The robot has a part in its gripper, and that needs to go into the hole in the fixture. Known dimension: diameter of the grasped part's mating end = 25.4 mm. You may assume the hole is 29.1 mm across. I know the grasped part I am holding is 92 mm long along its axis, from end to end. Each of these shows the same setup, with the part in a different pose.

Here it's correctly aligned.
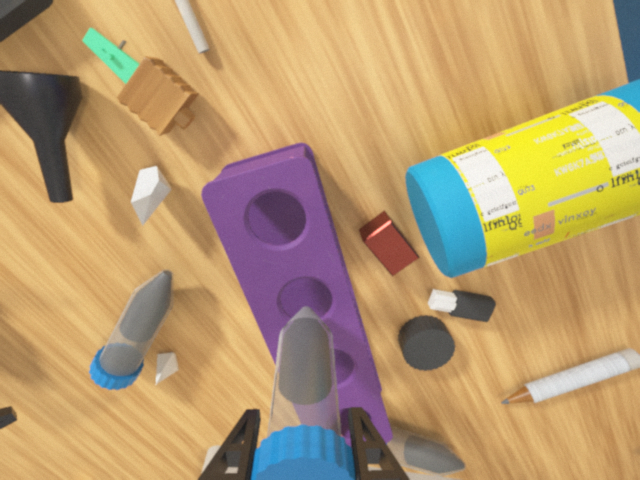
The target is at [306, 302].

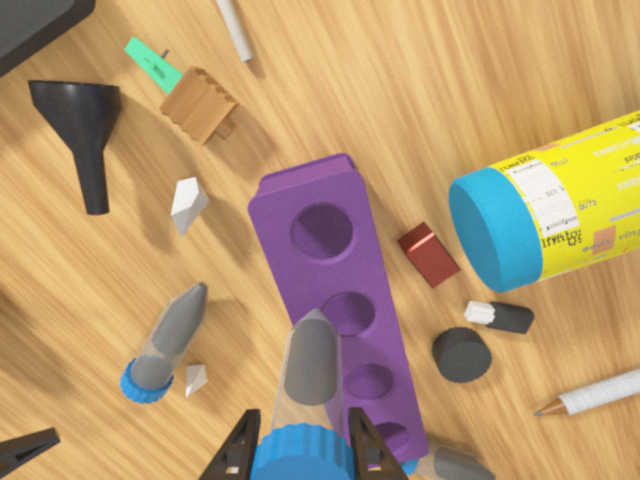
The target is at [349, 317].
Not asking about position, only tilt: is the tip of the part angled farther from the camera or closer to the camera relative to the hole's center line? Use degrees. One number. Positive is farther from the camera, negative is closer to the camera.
1

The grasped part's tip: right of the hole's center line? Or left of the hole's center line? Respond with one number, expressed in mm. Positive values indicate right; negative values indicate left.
-17.6

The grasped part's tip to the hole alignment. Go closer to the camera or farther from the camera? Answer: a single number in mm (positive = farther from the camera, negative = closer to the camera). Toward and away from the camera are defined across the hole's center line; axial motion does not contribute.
4.9
